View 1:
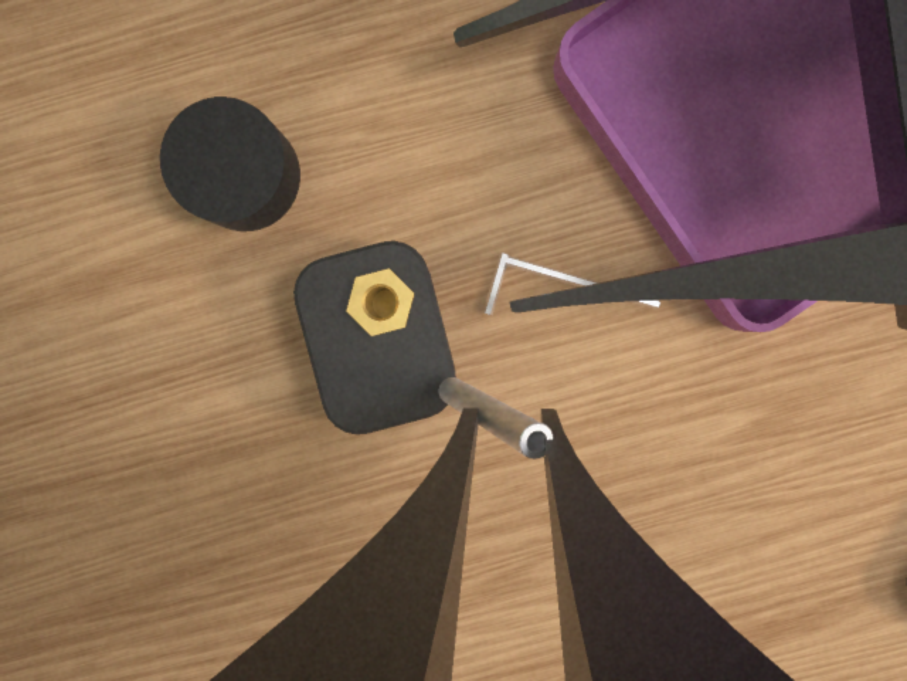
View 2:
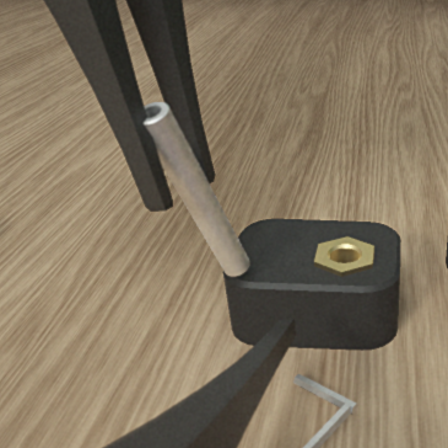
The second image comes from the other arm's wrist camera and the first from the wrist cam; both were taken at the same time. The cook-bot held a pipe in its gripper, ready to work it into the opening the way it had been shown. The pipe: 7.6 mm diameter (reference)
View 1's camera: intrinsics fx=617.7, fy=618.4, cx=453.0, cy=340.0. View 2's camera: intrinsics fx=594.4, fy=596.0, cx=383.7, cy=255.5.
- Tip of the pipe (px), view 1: (451, 390)
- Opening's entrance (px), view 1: (380, 302)
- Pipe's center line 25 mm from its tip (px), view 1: (484, 410)
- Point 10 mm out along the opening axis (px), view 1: (375, 301)
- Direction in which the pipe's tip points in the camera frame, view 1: [-0.33, -0.12, 0.94]
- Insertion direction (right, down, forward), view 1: [0.00, -0.03, 1.00]
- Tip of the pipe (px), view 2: (237, 265)
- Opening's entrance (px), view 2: (344, 253)
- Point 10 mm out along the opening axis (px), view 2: (344, 224)
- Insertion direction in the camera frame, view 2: [-0.02, 0.84, 0.54]
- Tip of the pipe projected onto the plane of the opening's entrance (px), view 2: (238, 275)
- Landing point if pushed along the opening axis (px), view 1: (451, 389)
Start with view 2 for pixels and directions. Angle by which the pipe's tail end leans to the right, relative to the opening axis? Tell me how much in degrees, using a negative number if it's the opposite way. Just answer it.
-13.2
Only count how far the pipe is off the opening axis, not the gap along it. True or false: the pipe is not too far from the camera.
True
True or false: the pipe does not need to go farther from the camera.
False
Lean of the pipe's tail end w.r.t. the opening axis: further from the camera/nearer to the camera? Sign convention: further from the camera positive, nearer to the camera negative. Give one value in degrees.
-15.2
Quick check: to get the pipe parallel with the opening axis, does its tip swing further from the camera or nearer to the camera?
Nearer
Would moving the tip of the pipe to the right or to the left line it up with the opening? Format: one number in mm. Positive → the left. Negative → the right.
-31
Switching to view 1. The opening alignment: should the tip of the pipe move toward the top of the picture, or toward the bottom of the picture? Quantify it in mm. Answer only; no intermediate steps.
Up, 25 mm
